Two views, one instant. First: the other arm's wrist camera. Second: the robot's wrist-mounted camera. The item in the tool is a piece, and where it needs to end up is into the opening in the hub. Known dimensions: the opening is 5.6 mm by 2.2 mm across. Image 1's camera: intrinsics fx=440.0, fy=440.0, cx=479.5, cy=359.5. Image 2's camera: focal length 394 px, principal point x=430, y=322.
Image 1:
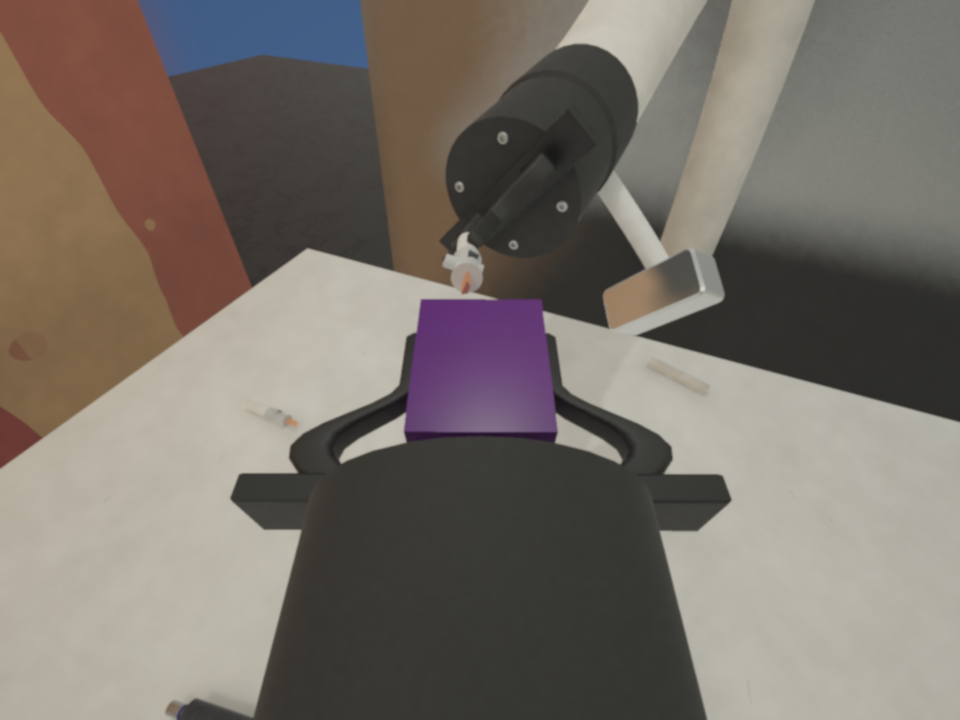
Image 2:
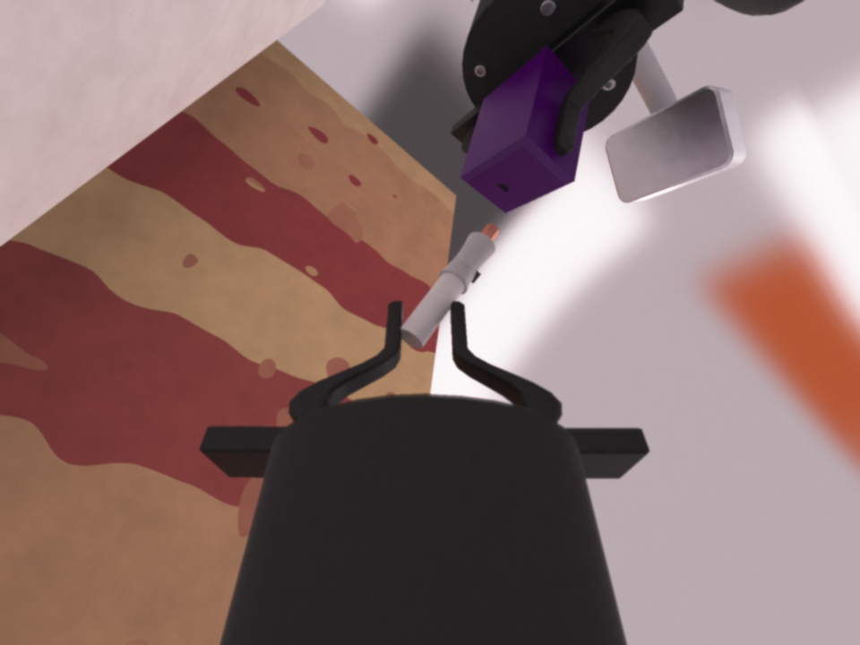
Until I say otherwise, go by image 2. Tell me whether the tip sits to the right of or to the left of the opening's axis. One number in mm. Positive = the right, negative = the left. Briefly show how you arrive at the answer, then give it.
Tip at x=494, y=227, opening at x=503, y=187
Gap along the axis ≈ 16.7 mm
Pushed straight in, it lands at x=504, y=188
Its miss has a component of 0.8 px to the right
Scale that way ≈ 2.77 px/mm
Offset = 0.8 / 2.77 = 0.3 mm
Answer: 0.3
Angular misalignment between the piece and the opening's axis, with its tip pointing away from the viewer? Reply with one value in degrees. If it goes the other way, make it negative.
12
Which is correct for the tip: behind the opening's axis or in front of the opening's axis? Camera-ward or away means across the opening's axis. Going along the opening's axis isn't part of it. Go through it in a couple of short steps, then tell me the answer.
Image 2: tip at x=494, y=227, opening at x=503, y=187
Image 1: tip at x=466, y=288, opening at x=466, y=328
Let g be the gap along the axis, d the offset away from image 2's camera, and s the offset to the right in image 2
s ≈ 0.3 mm
In image 2 it looks 13.4 mm out along the axis: 0.77 g + 0.63 d = 13.4
In image 1 it looks -0.4 mm across the axis (right is positive): -0.82 d + 0.57 s = -0.4
Solving: g = 16.8 mm, d = 0.7 mm
Answer: behind
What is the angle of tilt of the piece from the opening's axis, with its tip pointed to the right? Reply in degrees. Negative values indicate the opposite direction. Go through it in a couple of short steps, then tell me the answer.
Tip at x=494, y=227
50 mm back along its center line: x=416, y=330
If it were straight, that would be at x=460, y=361
The difference has a component of 48.3 px to the left
At about 3.31 px/mm, that's 48.3 / 3.31 = 14.6 mm
Its back end leans asin(14.6 / 50) = 17° that way, so its tip points to the right
Answer: 17
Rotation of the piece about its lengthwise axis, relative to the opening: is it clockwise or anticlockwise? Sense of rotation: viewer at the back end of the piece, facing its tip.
anticlockwise
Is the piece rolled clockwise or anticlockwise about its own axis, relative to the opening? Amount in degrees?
21° anticlockwise
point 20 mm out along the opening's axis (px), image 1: x=467, y=283
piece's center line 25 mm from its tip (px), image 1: x=467, y=263
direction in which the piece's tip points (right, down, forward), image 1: [0.02, 0.50, -0.87]
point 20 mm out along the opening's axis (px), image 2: x=491, y=233
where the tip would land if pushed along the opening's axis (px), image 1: x=465, y=327
